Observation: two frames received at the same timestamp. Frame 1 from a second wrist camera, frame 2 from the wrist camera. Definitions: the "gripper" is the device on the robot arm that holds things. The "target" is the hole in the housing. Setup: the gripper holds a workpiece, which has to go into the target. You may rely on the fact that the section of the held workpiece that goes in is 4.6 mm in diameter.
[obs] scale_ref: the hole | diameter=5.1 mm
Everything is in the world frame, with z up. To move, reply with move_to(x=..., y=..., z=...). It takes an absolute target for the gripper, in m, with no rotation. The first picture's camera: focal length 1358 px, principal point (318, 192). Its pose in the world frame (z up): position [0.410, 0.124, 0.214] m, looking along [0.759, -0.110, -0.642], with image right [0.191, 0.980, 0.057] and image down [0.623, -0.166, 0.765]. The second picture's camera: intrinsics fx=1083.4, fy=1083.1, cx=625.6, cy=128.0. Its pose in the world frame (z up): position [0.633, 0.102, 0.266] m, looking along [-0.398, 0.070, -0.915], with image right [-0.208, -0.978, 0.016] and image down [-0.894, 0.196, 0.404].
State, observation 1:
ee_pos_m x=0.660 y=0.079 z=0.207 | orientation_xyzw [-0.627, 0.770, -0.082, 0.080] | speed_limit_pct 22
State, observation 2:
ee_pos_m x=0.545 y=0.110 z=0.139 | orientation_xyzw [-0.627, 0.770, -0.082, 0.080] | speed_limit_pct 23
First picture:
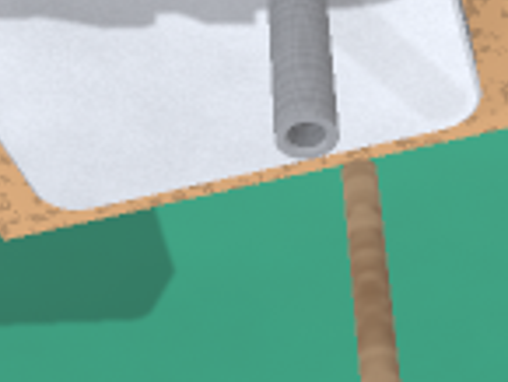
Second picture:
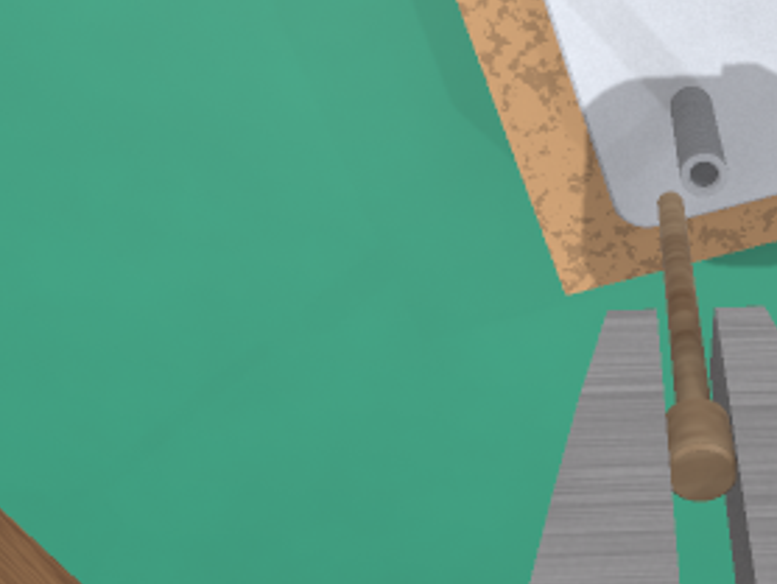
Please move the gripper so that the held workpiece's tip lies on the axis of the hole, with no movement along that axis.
move_to(x=0.545, y=0.103, z=0.139)
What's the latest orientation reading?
[-0.627, 0.770, -0.082, 0.080]
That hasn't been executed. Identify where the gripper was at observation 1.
x=0.660 y=0.079 z=0.207
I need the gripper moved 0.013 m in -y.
move_to(x=0.545, y=0.097, z=0.139)
